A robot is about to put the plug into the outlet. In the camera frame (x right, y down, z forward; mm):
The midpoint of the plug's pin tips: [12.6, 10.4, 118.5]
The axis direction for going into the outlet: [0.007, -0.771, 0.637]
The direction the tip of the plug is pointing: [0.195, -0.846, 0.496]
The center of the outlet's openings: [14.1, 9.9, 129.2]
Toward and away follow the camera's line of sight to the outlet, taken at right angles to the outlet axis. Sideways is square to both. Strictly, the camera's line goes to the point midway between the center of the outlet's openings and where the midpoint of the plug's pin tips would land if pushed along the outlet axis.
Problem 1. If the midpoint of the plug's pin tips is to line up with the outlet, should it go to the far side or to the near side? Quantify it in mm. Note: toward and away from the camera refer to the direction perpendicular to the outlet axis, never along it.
Far side, 8.1 mm
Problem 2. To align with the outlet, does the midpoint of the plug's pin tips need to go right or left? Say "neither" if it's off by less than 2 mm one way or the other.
neither
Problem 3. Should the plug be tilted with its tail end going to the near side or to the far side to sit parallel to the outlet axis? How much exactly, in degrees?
Near side, 8°
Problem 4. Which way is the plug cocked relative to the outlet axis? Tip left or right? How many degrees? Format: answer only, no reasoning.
Right, 12°
